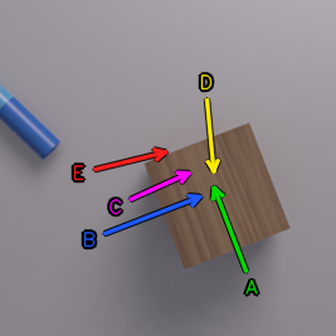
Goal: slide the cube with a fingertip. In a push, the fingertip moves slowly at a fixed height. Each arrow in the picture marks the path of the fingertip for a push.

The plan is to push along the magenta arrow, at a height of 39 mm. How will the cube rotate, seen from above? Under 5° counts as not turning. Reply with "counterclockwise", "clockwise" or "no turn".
clockwise

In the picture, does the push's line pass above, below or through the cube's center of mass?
Above it

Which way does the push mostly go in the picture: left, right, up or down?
right

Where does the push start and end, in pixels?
From [130, 199] to [188, 173]
